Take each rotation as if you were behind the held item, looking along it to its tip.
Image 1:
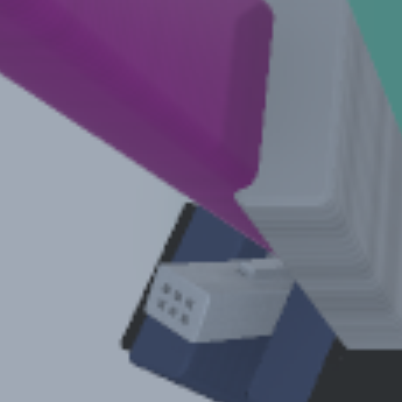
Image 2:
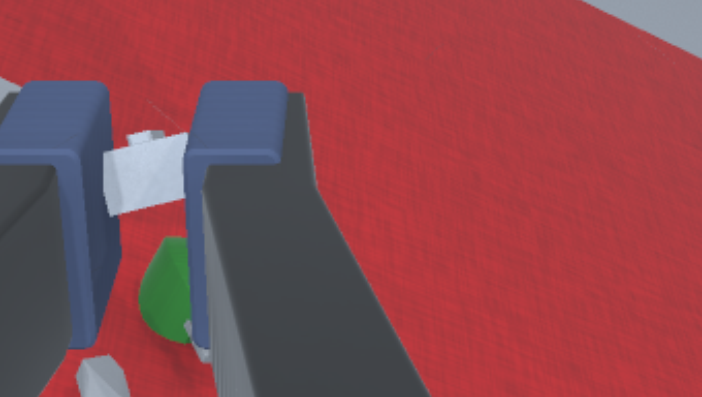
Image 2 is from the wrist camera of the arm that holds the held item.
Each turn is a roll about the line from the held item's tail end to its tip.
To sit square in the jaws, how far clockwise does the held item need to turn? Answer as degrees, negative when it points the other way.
+13.9
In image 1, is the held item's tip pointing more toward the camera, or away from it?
toward
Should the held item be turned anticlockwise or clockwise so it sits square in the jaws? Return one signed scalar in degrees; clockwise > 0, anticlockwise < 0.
+13.9
